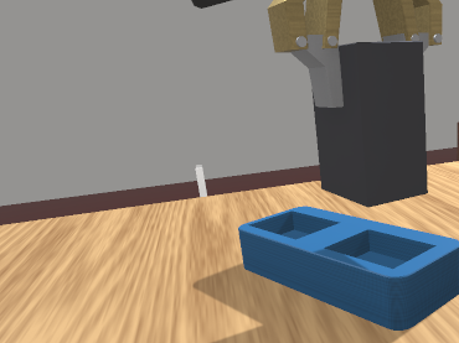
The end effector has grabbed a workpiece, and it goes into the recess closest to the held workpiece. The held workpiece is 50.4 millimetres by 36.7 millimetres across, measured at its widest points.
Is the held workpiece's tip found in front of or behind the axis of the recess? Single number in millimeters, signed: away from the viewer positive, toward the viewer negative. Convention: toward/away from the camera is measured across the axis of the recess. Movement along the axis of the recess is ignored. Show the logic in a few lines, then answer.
Leading end at [372, 191], recess at [379, 246]
Gap along the axis ≈ 31.7 mm
Pushed straight in, it lands at [375, 245]
Its miss has a component of 1.2 px away from the viewer
Scale that way ≈ 0.65 px/mm
Offset = 1.2 / 0.65 = 1.8 mm
=> 1.8
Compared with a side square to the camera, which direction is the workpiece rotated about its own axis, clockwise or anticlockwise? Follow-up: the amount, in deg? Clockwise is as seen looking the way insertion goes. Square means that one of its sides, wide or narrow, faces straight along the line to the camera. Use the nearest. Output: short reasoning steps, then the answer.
Across its leading end, its midline runs from [343, 197] to [399, 185]
Square to the camera, that would run from [339, 193] to [405, 189]
So it's rolled about 31° anticlockwise
=> 31° anticlockwise
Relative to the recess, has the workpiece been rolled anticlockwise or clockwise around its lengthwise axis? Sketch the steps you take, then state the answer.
Across its leading end, its midline runs from [343, 197] to [399, 185]
Matched to the recess, that would run from [349, 199] to [393, 184]
So it's rolled about 16° clockwise
=> Clockwise
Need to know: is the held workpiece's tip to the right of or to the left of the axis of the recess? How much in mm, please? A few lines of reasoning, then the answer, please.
Leading end at [372, 191], recess at [379, 246]
Gap along the axis ≈ 31.7 mm
Pushed straight in, it lands at [375, 245]
Its miss has a component of 3.3 px to the left
Scale that way ≈ 1.78 px/mm
Offset = 3.3 / 1.78 = 1.9 mm
=> 1.9 mm left
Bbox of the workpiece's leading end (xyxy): [322, 178, 426, 207]
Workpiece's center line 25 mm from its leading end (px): [369, 146]
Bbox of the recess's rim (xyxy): [323, 229, 436, 269]
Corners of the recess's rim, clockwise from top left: [323, 248], [368, 229], [436, 245], [393, 269]
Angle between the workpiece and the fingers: 0°
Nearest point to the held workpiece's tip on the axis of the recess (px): [375, 192]
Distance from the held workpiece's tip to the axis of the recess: 2.7 mm
